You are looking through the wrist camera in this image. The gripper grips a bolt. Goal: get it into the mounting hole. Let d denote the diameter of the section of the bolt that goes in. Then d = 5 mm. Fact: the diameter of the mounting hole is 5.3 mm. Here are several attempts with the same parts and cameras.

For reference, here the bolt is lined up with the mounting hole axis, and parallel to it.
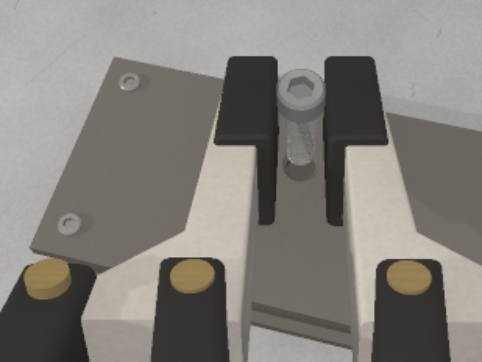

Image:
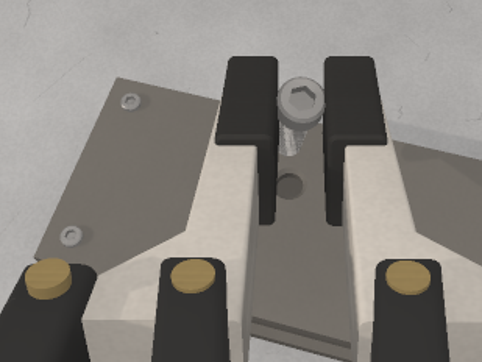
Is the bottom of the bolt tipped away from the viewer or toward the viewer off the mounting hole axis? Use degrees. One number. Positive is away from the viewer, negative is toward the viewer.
+10.2
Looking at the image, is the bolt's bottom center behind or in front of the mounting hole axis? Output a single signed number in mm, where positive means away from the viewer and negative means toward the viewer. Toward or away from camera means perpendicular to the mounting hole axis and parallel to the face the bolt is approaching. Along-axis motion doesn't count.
+1.4
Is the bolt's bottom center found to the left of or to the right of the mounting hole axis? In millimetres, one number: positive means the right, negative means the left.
-0.1
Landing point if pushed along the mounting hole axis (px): (288, 176)
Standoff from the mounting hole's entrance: 13.4 mm

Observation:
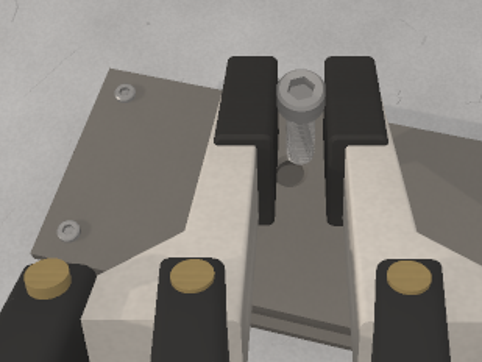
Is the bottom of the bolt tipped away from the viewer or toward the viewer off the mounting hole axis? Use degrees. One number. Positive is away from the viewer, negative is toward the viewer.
+0.7
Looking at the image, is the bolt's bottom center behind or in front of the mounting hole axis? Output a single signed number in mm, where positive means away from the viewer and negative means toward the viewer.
-1.5
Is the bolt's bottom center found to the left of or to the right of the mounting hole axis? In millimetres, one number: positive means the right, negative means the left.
+1.9
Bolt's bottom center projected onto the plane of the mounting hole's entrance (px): (300, 177)
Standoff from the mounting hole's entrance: 9.8 mm

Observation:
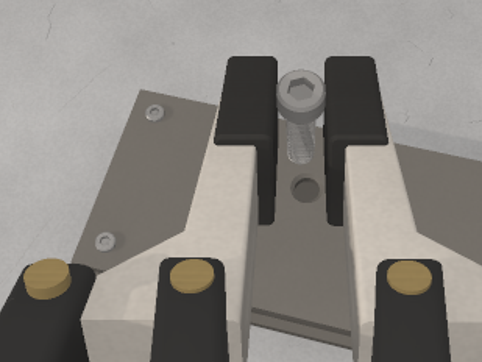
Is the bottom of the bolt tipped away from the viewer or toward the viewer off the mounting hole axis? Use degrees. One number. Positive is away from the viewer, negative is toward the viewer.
0.0
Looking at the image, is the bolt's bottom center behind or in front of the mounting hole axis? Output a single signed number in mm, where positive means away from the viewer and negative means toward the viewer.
-3.8
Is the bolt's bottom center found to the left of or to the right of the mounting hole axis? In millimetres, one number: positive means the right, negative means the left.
-1.3
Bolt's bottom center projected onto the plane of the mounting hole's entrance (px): (300, 204)
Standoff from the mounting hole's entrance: 23.8 mm

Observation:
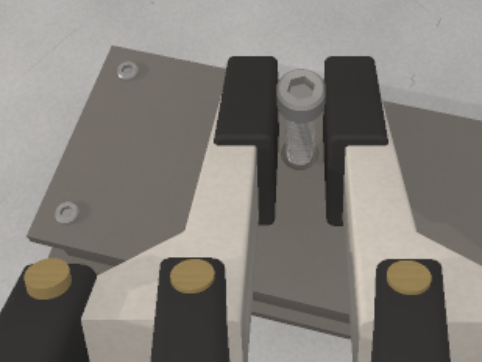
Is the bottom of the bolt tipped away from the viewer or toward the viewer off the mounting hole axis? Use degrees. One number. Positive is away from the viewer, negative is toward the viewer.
+0.2
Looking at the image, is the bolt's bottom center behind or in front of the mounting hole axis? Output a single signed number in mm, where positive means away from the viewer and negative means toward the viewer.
-1.3
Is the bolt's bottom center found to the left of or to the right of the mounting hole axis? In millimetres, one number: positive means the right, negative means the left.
0.0
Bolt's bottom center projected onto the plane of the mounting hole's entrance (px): (299, 159)
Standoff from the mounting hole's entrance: 2.3 mm
